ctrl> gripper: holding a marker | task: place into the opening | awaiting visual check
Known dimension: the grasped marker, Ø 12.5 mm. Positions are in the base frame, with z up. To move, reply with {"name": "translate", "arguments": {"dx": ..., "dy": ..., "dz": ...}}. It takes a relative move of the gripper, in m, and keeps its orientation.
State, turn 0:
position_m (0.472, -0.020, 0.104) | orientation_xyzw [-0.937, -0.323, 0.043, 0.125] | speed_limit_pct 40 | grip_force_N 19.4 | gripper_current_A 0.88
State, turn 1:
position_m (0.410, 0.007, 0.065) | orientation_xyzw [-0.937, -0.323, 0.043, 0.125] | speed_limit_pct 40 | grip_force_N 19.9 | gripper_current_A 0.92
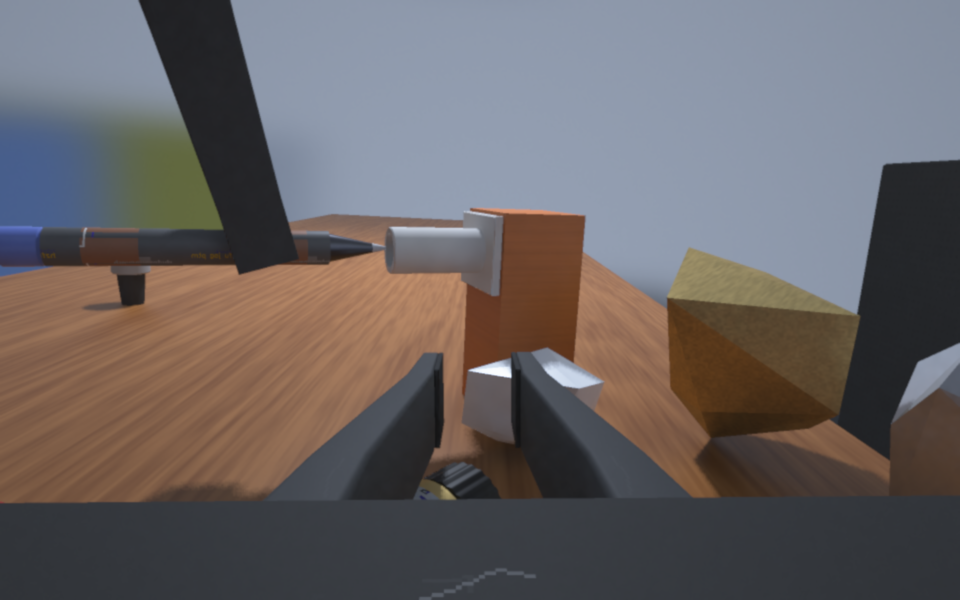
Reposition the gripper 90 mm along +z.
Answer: {"name": "translate", "arguments": {"dx": 0.000, "dy": 0.000, "dz": 0.090}}

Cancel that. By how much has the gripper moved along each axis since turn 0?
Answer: (-0.062, 0.027, -0.039)

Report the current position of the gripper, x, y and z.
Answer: (0.410, 0.007, 0.065)
